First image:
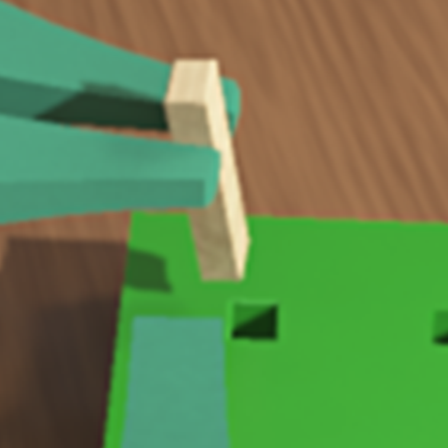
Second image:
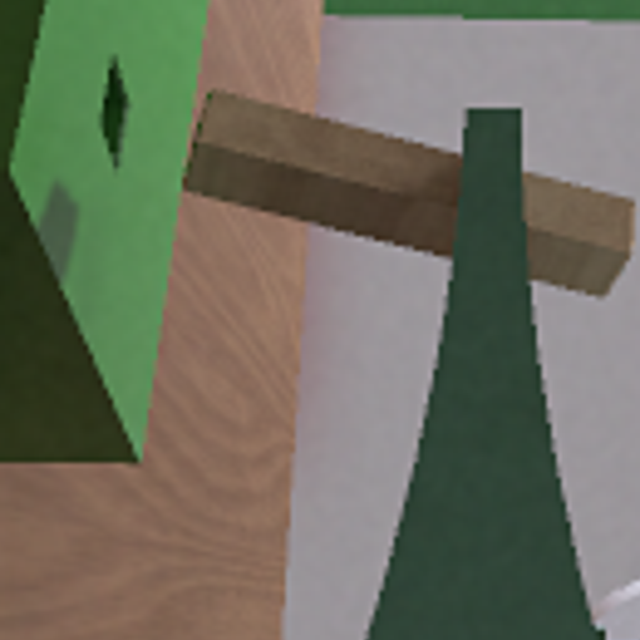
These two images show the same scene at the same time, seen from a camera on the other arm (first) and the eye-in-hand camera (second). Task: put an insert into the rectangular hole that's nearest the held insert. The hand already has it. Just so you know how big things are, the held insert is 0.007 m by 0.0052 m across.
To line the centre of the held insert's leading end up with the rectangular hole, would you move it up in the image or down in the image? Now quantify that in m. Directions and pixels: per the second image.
up, 0.002 m
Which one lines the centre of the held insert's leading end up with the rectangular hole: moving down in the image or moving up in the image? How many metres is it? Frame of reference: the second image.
up, 0.002 m
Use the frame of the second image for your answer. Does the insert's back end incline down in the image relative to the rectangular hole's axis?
yes
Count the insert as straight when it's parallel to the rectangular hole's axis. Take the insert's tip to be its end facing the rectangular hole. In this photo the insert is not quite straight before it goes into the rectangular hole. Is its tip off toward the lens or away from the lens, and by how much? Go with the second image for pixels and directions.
Toward the lens, 9°
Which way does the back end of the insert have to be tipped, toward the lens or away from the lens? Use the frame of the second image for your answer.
Toward the lens
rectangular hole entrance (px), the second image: (115, 113)
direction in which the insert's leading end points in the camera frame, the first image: [0.12, 0.56, 0.82]
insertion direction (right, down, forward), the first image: [-0.02, 0.75, 0.66]
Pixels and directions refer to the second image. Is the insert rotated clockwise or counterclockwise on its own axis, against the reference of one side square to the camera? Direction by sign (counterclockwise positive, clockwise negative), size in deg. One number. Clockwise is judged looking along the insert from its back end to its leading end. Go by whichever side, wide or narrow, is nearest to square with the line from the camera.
-36
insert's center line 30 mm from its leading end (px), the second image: (552, 232)
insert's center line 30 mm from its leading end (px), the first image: (196, 112)
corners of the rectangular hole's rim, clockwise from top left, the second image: (113, 55), (129, 106), (117, 170), (101, 121)
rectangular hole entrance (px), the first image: (253, 320)
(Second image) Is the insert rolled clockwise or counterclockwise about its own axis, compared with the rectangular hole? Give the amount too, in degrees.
clockwise, 7 degrees
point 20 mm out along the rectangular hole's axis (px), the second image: (358, 118)
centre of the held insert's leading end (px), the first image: (225, 261)
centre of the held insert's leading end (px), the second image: (194, 139)
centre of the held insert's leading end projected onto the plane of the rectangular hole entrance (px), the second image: (100, 137)
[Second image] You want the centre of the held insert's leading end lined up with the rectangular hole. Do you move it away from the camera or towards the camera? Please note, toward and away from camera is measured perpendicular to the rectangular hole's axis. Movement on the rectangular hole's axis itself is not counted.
away
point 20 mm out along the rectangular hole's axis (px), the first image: (257, 201)
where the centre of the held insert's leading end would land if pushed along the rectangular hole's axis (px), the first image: (224, 303)
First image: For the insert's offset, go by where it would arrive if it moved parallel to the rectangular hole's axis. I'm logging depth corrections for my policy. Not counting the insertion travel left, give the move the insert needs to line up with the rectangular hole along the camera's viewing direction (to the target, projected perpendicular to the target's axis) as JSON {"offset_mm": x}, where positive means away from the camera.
{"offset_mm": -3}
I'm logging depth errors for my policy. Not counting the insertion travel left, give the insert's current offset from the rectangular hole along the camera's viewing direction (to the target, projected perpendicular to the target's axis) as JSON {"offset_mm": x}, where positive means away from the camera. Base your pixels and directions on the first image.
{"offset_mm": 3}
